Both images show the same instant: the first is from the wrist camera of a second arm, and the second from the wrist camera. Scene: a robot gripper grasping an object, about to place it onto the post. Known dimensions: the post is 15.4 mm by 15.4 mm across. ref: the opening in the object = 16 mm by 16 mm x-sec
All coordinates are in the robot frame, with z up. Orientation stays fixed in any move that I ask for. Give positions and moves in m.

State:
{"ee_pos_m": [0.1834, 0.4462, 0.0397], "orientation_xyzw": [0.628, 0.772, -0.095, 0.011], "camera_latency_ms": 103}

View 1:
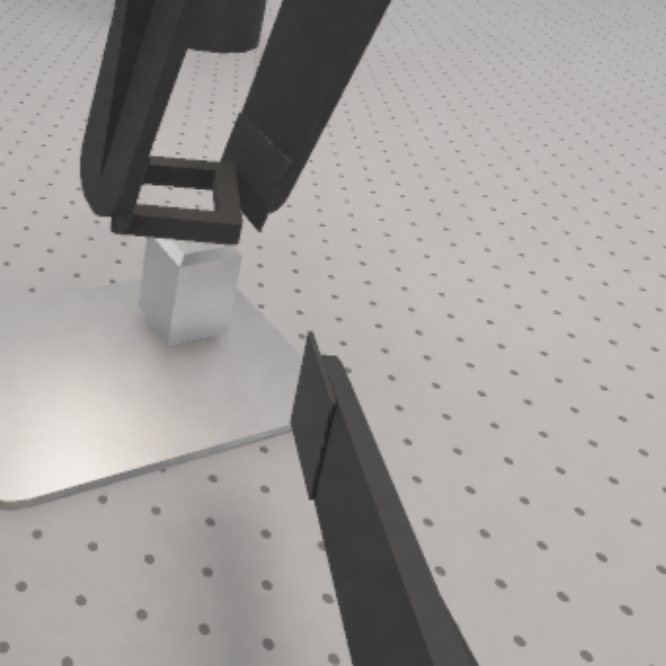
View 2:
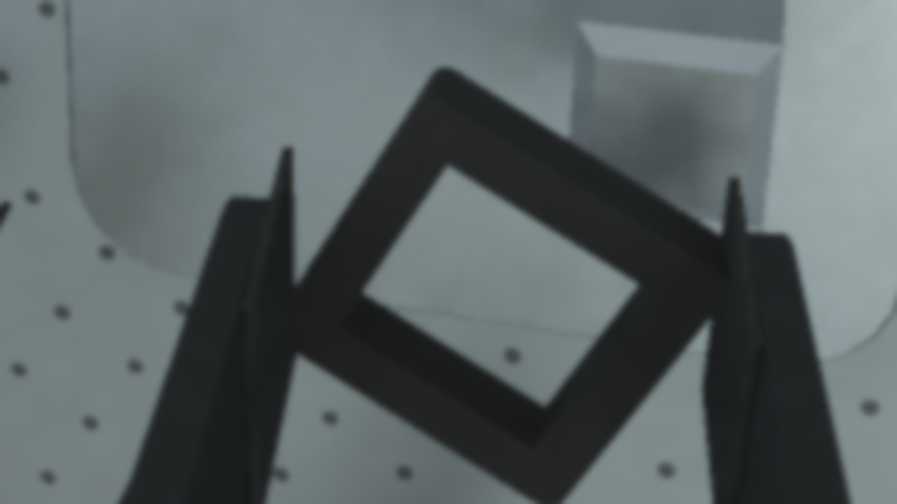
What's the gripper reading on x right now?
0.1834 m
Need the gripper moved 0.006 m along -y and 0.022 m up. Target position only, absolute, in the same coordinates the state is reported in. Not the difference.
[0.1834, 0.4402, 0.0617]
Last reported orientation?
[0.628, 0.772, -0.095, 0.011]
